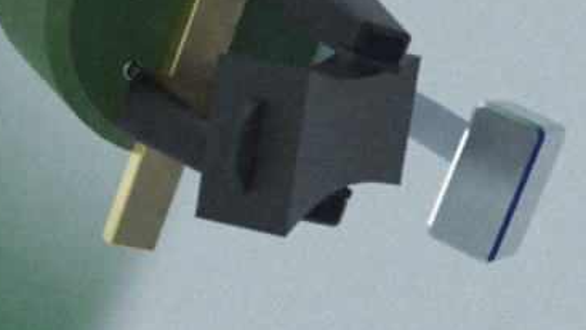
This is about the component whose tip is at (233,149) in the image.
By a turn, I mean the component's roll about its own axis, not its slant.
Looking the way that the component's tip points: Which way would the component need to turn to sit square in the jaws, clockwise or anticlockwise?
Anticlockwise
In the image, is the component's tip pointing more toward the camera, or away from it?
Toward
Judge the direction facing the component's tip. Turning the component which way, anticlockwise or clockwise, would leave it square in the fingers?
Clockwise
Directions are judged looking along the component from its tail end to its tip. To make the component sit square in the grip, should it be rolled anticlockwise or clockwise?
Anticlockwise
